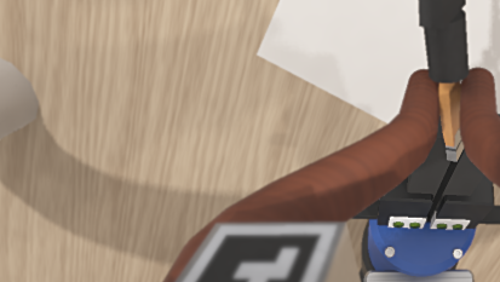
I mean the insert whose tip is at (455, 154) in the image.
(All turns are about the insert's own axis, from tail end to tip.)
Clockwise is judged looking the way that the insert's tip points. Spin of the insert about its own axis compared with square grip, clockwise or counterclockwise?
Clockwise
